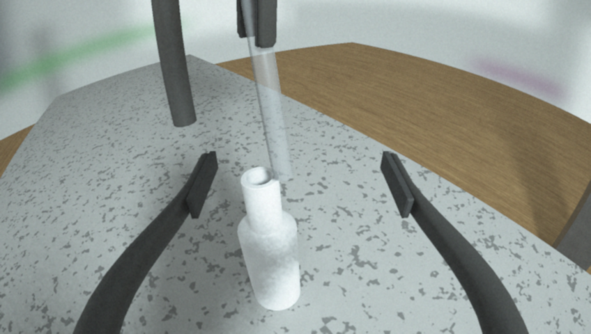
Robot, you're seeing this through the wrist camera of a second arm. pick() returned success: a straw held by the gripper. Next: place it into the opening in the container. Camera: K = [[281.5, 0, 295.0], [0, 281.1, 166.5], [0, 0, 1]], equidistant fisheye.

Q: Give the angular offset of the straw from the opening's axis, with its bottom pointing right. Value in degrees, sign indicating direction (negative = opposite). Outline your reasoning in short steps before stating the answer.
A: Bottom at (283, 175)
50 mm back along its center line: (264, 67)
If it were straight, that would be at (275, 68)
The difference has a component of 10.5 px left
At about 2.54 px/mm, that's 10.5 / 2.54 = 4.1 mm
Its back end leans asin(4.1 / 50) = 5° that way, so its bottom points right
Final answer: 5
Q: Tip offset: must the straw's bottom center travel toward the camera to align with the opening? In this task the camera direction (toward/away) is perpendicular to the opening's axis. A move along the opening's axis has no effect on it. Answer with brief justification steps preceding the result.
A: Bottom at (283, 175), opening at (259, 177)
Gap along the axis ≈ 3.2 mm
Pushed straight in, it lands at (284, 181)
Its miss has a component of 6.7 px toward the camera
Scale that way ≈ 1.22 px/mm
Offset = 6.7 / 1.22 = 5.5 mm
Final answer: No
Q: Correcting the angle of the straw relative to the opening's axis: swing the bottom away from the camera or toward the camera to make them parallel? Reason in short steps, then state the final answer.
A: If it were straight, the straw would be seen about 55° from end-on
It's seen about 63° from end-on
Its back end leans 63 - 55 = 8° away from the camera, so its bottom points toward the camera
Final answer: Away
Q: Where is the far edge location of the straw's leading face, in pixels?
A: (282, 171)
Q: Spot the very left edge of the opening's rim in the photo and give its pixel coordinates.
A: (246, 178)
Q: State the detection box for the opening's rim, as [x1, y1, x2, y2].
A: [246, 169, 272, 185]
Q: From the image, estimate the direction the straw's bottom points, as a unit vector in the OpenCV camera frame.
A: [0.14, 0.89, 0.44]
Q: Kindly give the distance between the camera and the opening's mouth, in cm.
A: 13.7 cm
